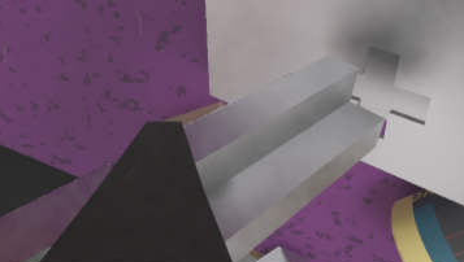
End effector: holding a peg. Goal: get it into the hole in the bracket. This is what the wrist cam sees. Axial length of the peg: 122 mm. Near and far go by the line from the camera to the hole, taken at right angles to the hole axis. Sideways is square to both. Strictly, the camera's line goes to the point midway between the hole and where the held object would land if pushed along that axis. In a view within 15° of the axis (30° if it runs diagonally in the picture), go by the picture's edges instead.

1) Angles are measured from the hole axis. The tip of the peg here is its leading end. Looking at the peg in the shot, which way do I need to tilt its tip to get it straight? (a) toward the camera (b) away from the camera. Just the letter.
a
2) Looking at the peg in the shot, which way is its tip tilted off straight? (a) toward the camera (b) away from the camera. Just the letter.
b
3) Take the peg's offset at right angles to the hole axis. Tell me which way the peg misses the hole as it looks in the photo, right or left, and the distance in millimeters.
Left, 7.5 millimeters
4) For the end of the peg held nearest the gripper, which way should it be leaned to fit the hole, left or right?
right
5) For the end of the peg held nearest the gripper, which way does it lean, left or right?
left
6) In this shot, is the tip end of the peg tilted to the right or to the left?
It's tilted to the right.
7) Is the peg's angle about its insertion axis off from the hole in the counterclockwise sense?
No.
